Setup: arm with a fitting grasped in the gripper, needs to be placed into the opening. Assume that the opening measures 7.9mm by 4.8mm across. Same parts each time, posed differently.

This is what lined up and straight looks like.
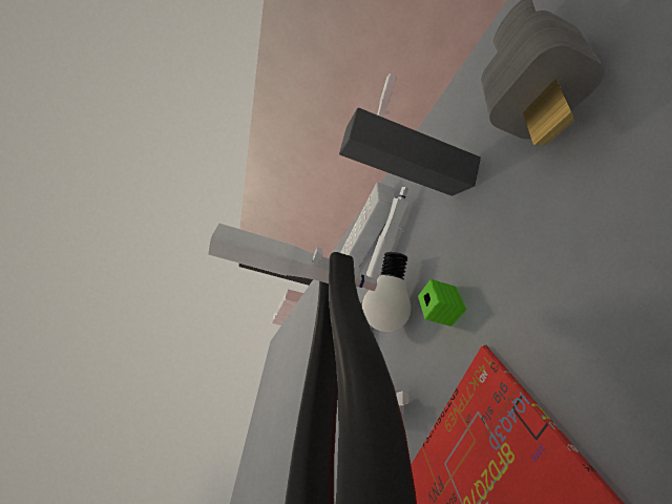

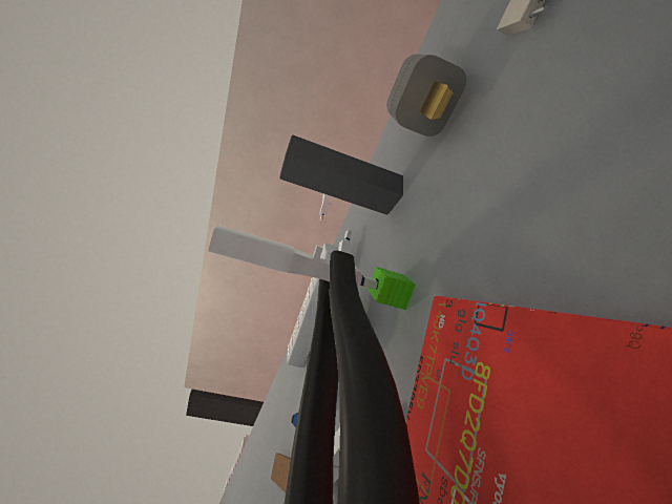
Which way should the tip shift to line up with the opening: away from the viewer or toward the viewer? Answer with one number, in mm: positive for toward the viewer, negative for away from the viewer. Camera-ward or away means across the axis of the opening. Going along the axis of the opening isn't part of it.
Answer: 0.1
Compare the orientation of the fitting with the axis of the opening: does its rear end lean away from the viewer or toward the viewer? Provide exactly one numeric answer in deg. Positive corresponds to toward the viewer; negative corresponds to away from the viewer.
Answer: 0
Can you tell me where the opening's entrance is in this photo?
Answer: (375, 283)

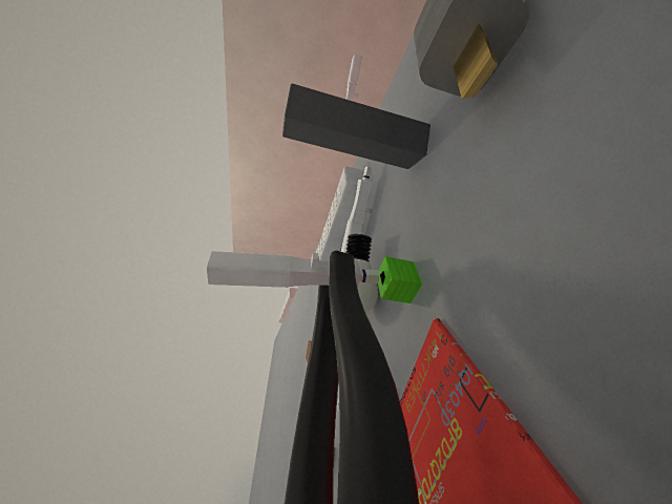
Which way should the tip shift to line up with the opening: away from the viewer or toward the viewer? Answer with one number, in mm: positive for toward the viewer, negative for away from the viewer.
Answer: 1.6
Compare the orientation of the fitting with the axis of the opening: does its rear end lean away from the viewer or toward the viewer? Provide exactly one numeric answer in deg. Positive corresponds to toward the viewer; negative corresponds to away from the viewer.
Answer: -1
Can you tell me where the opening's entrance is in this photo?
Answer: (382, 277)

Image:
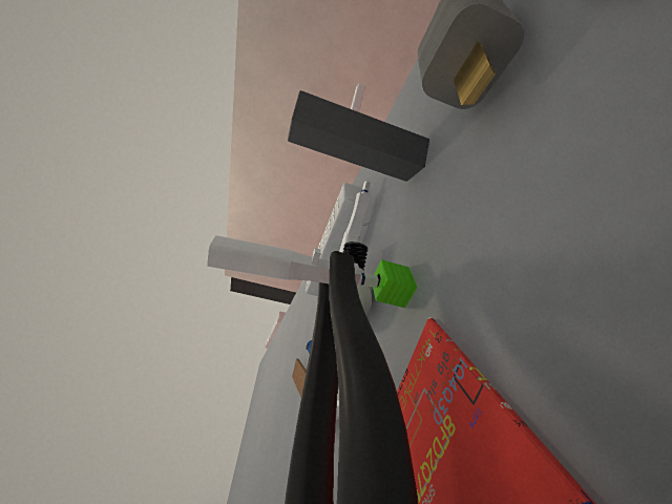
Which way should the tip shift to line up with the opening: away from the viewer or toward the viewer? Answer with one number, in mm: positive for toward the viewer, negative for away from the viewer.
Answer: 0.9
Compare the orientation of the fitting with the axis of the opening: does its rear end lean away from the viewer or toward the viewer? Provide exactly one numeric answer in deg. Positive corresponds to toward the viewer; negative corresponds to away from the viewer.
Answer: -1
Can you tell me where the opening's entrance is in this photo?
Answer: (378, 279)

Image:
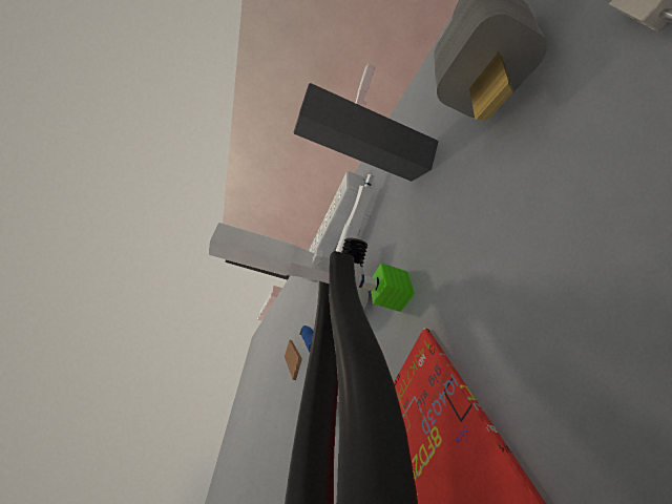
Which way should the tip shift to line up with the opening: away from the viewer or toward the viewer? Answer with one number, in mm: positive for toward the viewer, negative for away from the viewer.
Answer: -1.1
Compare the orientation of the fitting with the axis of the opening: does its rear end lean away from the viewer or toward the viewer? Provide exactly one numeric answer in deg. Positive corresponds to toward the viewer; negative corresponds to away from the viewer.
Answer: -2
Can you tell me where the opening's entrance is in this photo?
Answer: (376, 282)

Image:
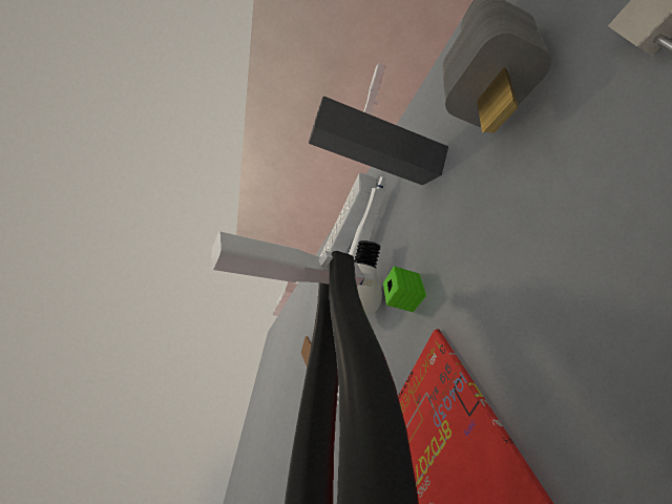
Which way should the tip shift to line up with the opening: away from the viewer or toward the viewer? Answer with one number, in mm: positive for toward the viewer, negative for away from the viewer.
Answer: 0.0
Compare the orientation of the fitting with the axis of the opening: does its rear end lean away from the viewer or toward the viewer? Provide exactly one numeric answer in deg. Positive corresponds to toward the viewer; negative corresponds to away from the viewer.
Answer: 21
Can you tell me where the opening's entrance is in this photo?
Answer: (389, 285)

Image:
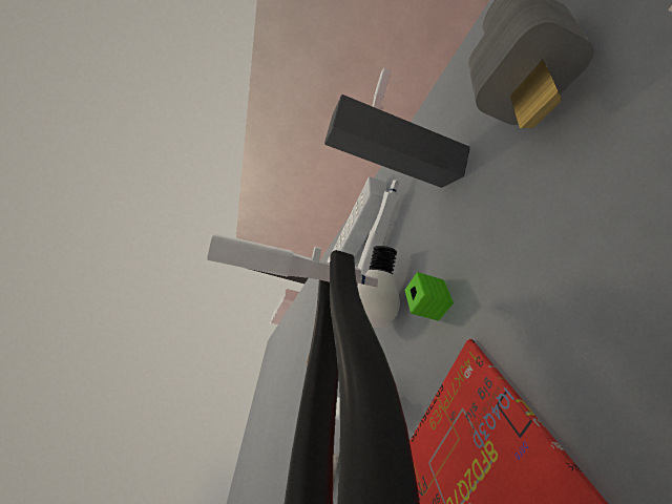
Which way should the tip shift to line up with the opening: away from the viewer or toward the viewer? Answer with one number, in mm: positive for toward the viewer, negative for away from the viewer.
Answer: 3.8
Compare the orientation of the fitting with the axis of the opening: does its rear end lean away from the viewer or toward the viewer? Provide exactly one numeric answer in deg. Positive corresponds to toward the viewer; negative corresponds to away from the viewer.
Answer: 0
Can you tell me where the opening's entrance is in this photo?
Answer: (413, 292)
